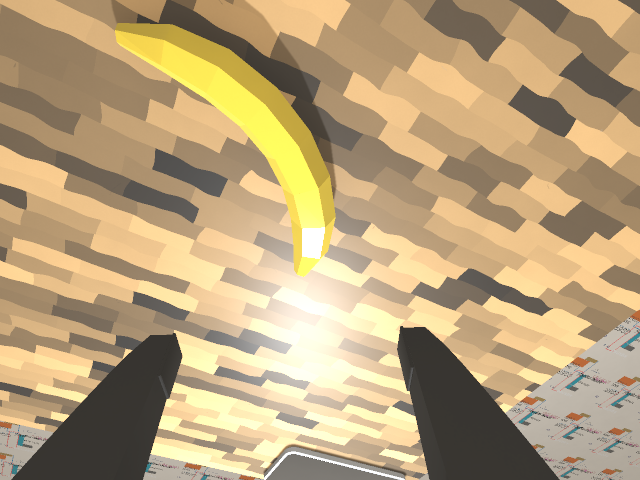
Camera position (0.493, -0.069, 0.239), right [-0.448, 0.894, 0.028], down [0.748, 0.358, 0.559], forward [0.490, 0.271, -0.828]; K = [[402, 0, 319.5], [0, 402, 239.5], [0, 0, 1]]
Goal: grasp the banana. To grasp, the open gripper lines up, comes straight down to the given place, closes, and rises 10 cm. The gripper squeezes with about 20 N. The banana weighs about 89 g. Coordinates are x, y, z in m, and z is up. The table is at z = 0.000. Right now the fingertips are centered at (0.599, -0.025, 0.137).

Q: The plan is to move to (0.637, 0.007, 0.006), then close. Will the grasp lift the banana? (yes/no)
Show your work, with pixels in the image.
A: Open fingertips: (257, 246) and (372, 243)
Their height above the table: 0.006 m
Way in: clear.
The fingers overlap it by 0.016 m from their tips.
Width at the pads: 0.024 m
Once gripped, the pads press on it about 5° from head-on.
Weight: about 89 g
Center of mass: (271, 152), 0.075 m horizontally from the middle of where it's gripped
The pads can hold that.
Answer: yes

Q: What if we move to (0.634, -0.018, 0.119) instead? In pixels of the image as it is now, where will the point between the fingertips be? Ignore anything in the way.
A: (272, 365)

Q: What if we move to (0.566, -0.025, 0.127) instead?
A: (328, 260)
